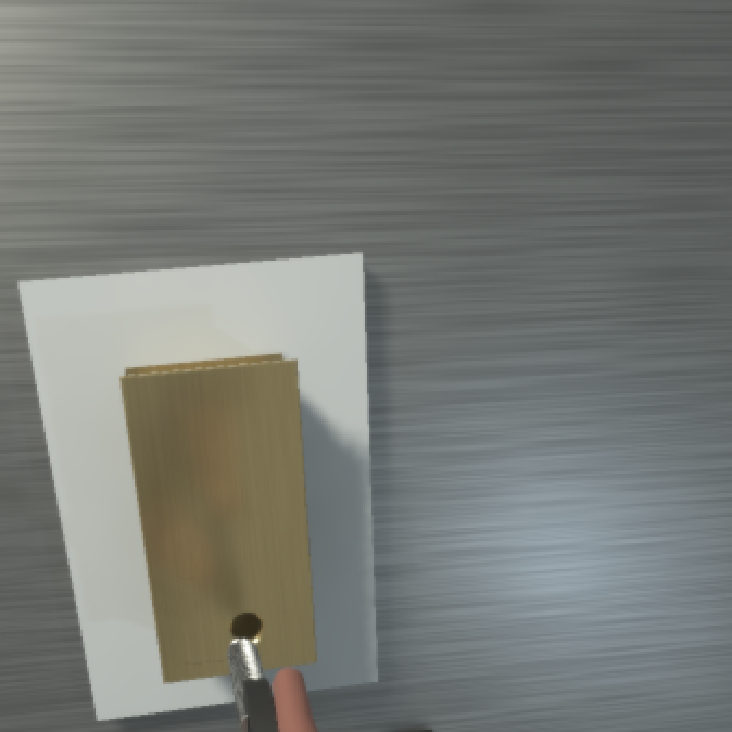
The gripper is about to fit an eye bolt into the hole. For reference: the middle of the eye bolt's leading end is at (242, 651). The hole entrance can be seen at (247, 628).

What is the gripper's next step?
Shift the eye bolt 2.7 mm right and 1.8 mm away from the camera. Then push it straight in.
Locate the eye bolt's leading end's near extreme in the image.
(239, 638)
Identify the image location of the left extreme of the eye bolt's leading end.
(227, 655)
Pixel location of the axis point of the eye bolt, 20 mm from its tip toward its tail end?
(251, 691)
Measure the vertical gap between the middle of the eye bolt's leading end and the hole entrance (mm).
15.8 mm
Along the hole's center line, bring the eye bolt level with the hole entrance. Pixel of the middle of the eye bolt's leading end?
(236, 625)
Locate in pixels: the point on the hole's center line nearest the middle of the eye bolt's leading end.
(253, 654)
